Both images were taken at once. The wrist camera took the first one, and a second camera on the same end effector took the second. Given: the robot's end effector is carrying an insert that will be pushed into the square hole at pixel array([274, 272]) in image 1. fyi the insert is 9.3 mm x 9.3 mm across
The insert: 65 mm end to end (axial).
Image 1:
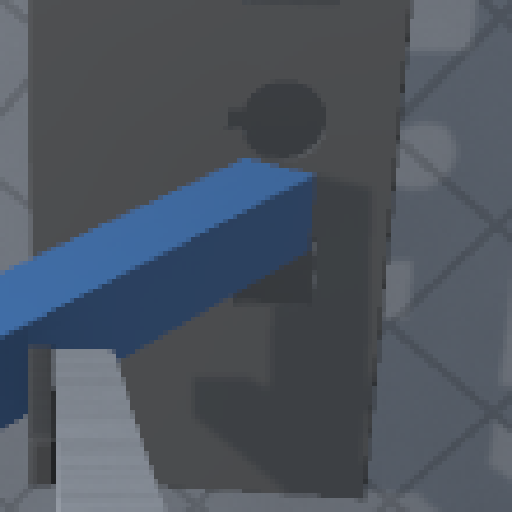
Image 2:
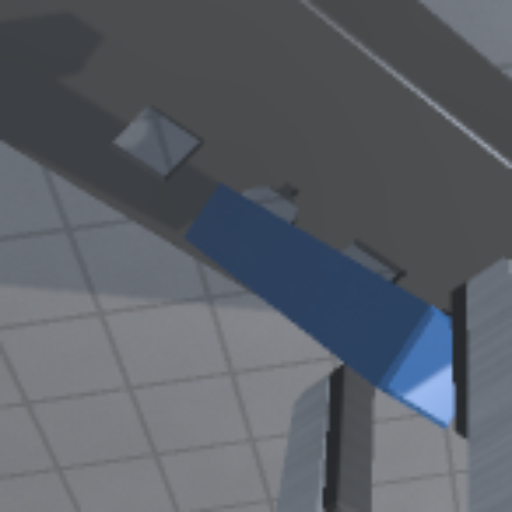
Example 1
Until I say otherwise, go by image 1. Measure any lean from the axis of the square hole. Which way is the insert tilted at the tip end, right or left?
Right
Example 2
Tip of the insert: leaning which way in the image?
Right
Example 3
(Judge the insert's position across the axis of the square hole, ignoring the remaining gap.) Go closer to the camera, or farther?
Farther.
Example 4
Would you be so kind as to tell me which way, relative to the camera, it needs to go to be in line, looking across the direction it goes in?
Away from the camera
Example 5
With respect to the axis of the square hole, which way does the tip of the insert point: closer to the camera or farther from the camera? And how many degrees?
3.4 deg farther
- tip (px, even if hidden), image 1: (279, 202)
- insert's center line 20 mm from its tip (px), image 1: (182, 253)
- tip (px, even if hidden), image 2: (226, 225)
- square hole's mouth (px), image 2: (157, 144)
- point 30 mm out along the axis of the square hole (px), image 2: (140, 281)
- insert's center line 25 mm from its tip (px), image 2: (289, 268)
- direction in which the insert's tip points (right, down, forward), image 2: [-0.47, -0.24, 0.85]
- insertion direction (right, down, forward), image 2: [-0.11, -0.64, 0.76]
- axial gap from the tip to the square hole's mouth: 0.89 cm
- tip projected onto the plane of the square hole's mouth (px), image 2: (228, 189)
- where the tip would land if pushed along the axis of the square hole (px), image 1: (278, 177)
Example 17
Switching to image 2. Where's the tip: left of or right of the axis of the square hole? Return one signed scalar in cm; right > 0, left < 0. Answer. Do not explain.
1.05
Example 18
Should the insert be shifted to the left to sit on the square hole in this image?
Yes
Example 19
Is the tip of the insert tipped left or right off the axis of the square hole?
left
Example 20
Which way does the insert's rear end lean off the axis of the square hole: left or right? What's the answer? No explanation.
right
